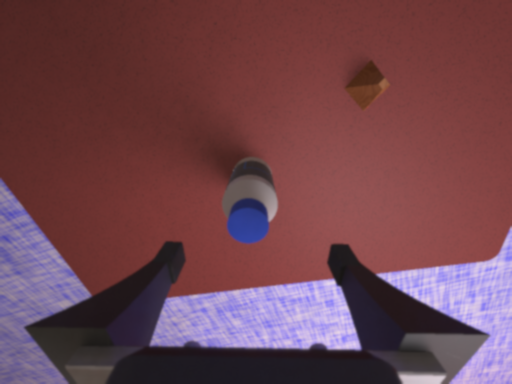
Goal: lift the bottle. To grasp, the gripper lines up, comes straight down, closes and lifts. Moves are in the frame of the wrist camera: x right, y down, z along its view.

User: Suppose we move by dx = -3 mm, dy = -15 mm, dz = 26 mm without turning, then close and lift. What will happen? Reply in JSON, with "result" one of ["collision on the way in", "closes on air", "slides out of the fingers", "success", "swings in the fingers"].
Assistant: {"result": "success"}

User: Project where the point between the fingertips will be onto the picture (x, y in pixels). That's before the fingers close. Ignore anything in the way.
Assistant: (251, 220)

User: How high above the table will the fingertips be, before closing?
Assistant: 86 mm

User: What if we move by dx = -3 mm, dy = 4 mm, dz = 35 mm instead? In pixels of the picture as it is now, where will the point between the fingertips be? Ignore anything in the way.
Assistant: (252, 243)

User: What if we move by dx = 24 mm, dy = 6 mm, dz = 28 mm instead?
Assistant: (289, 248)

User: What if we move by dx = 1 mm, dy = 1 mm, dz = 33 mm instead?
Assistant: (257, 239)

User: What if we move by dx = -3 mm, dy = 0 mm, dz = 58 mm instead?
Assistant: (253, 232)
